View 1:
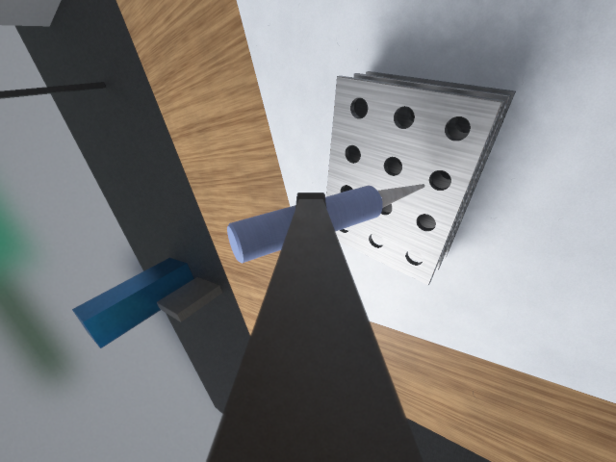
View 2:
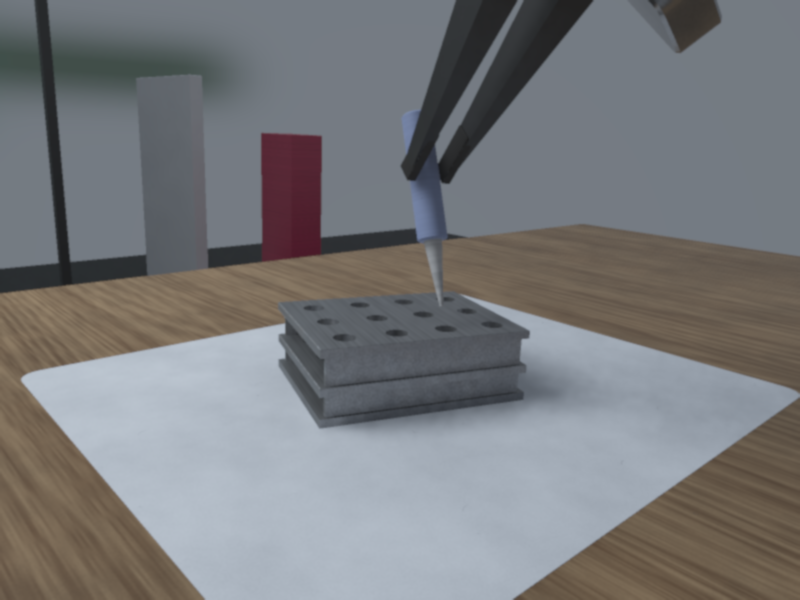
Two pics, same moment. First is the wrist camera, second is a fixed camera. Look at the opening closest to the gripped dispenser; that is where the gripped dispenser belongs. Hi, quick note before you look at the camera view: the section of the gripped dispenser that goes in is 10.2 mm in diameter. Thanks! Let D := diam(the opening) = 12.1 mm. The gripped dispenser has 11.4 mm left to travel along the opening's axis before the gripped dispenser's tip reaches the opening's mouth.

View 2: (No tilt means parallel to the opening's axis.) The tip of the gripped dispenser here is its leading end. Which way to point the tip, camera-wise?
Away from the camera.

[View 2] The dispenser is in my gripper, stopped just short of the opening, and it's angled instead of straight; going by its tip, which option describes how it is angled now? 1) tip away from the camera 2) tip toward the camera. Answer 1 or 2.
2

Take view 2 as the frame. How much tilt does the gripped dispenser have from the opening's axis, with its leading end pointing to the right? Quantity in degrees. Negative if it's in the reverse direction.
11.1

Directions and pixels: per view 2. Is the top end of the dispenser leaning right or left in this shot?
Left.

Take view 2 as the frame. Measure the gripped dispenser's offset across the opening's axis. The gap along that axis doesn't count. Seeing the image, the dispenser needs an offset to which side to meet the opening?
The right

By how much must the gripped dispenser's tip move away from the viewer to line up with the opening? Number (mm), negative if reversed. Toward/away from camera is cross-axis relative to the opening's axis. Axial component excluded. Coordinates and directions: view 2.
-4.2

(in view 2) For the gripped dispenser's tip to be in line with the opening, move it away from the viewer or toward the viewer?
Toward

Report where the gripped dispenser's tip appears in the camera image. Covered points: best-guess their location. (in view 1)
[423, 185]

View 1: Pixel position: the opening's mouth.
[439, 180]

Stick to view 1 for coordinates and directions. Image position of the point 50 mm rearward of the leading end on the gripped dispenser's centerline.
[350, 208]

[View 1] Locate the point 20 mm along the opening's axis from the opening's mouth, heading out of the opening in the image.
[427, 192]

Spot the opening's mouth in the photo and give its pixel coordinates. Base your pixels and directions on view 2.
[445, 328]

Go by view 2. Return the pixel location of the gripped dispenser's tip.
[441, 306]

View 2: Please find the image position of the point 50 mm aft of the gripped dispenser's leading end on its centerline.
[429, 216]

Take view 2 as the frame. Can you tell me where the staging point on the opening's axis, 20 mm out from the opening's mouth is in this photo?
[448, 292]

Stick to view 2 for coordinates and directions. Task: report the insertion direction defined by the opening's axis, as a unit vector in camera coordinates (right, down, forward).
[-0.04, 0.97, 0.25]

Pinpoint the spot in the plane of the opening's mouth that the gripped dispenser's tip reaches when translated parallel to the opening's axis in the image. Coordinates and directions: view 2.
[440, 326]

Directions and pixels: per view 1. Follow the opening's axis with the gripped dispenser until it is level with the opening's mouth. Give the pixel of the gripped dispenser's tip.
[430, 179]
